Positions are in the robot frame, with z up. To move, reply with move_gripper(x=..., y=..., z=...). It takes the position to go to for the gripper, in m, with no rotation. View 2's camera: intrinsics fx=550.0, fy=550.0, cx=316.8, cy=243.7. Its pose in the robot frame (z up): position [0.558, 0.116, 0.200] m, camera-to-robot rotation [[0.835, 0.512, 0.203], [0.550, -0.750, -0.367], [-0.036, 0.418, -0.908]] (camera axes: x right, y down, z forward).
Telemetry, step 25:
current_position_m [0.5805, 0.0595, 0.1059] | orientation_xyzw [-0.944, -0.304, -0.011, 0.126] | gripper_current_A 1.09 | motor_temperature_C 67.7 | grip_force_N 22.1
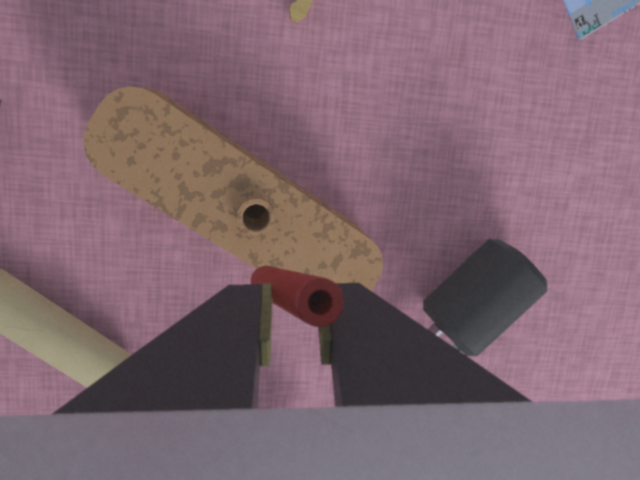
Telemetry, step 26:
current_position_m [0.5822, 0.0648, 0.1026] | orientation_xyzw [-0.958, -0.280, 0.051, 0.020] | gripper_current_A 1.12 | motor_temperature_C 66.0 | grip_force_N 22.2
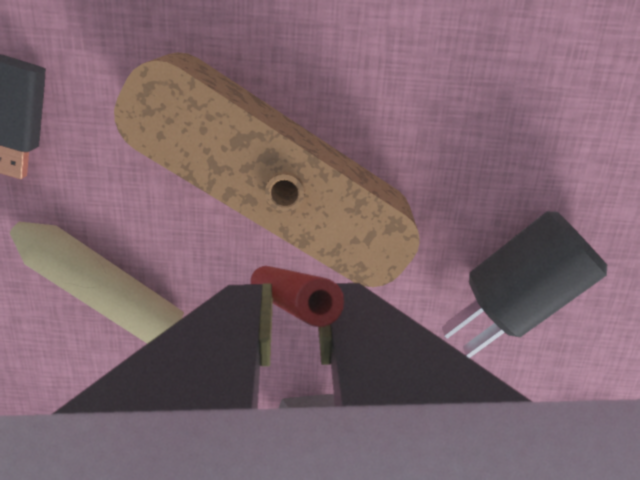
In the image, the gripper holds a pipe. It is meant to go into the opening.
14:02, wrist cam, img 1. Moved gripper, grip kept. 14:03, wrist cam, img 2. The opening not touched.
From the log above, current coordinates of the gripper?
[0.5822, 0.0648, 0.1026]
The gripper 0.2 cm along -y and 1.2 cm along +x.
move_gripper(x=0.5942, y=0.0628, z=0.1026)
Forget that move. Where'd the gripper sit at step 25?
[0.5805, 0.0595, 0.1059]
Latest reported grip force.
22.2 N
